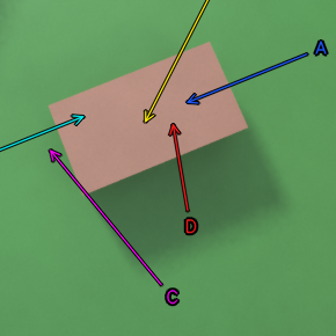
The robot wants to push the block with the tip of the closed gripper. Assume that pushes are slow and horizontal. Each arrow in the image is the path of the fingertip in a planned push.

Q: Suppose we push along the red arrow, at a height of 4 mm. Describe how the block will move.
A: It slides, and turns counterclockwise by about 30° (seen from above).
